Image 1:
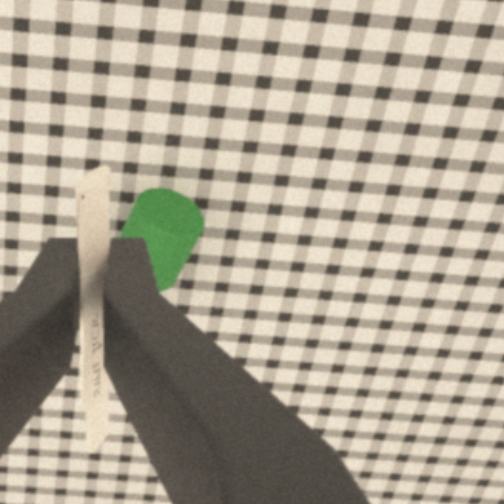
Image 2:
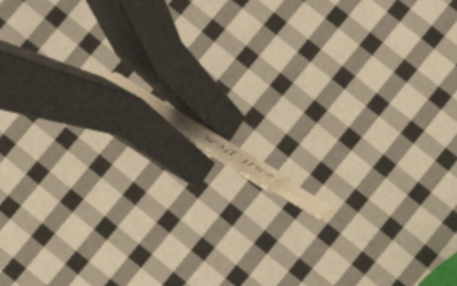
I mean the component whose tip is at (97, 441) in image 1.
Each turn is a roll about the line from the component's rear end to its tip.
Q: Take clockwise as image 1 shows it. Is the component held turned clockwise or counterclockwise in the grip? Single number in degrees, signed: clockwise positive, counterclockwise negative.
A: 25.7
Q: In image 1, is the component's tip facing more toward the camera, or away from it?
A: away
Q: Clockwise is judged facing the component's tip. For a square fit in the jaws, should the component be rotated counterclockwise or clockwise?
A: clockwise
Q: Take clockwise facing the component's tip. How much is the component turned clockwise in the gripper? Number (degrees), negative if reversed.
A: -25.7
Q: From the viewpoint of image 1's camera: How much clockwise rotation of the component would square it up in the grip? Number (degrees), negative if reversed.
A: -25.7
